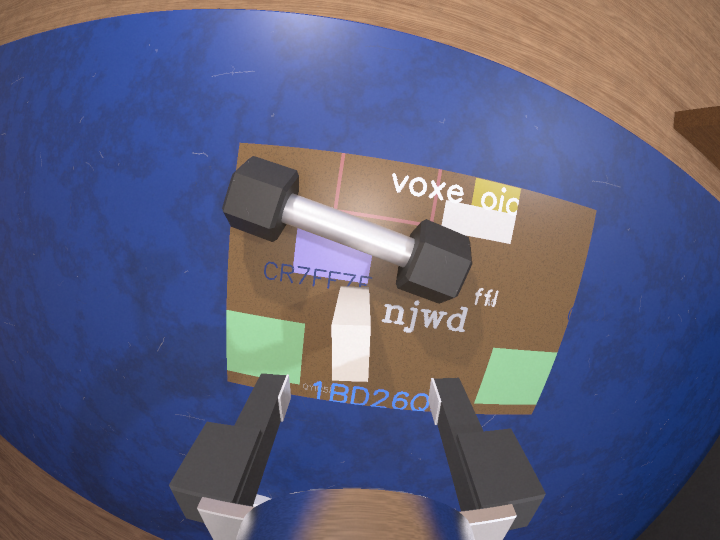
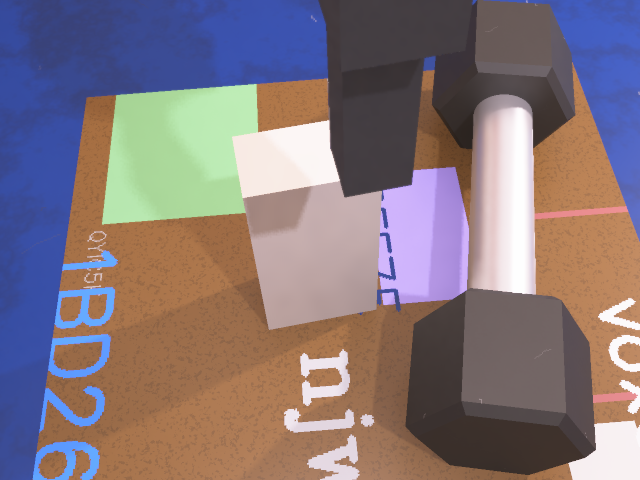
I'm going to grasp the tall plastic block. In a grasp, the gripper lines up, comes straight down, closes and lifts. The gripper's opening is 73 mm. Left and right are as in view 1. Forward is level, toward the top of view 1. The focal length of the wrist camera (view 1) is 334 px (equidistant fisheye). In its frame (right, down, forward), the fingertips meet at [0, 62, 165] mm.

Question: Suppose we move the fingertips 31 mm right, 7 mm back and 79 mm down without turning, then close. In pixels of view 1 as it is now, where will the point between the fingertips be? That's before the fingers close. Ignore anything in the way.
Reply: [402, 336]

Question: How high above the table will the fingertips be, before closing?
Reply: 56 mm

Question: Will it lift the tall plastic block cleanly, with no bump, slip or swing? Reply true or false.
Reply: false

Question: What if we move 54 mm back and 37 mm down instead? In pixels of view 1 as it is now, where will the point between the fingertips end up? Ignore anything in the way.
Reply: [360, 422]

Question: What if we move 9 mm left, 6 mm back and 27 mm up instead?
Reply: [339, 432]

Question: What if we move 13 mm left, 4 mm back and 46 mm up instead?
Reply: [327, 458]

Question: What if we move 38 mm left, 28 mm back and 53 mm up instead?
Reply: [271, 499]

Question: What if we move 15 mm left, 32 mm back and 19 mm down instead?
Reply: [335, 413]

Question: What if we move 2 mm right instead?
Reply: [363, 389]

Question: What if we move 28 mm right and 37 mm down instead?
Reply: [406, 355]

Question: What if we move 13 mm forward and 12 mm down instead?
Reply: [360, 357]
